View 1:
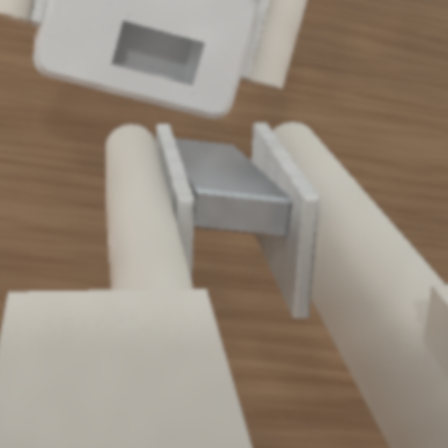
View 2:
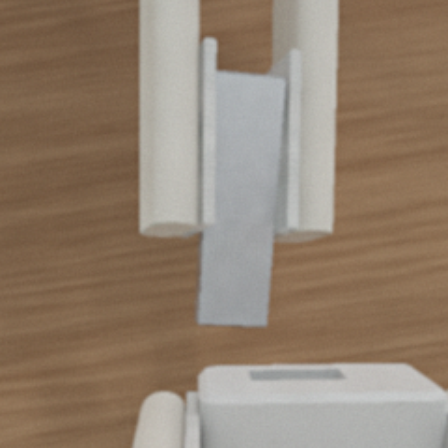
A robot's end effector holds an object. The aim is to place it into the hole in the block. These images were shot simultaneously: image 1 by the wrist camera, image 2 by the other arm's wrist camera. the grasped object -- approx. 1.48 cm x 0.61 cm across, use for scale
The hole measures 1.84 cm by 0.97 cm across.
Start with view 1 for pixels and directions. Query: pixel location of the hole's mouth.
(158, 53)
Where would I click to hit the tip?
(195, 154)
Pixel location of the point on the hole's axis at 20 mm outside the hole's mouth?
(174, 60)
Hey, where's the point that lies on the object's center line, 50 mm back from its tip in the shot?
(241, 213)
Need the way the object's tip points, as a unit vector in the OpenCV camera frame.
[-0.02, -0.16, 0.99]
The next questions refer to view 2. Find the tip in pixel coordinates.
(229, 325)
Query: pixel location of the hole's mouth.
(296, 374)
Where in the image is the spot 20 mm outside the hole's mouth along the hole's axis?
(298, 271)
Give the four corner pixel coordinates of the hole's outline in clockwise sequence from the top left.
(247, 370), (338, 368), (348, 379), (251, 380)
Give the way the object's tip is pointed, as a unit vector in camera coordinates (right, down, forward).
[-0.06, 0.96, 0.26]
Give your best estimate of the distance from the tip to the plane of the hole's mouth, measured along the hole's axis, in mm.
7 mm
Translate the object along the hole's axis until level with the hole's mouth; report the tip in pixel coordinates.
(230, 358)
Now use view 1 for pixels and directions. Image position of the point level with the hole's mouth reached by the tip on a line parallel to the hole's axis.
(188, 148)
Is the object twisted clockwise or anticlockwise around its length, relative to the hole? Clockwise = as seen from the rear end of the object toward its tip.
anticlockwise
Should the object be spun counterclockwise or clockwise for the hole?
Clockwise
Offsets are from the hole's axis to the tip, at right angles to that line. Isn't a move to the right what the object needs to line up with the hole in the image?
No
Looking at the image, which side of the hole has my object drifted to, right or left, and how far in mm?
Right, 7 mm
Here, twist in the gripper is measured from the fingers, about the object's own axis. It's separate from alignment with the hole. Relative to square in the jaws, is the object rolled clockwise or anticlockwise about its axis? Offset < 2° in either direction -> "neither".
clockwise
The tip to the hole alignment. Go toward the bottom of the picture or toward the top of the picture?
up
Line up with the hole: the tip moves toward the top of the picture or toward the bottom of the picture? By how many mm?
up, 21 mm
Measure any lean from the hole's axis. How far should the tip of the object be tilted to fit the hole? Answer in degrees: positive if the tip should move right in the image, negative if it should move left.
-4°
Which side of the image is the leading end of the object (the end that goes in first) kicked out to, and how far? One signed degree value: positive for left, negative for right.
-4°
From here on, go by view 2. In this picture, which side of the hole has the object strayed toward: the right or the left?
It has strayed toward the left.
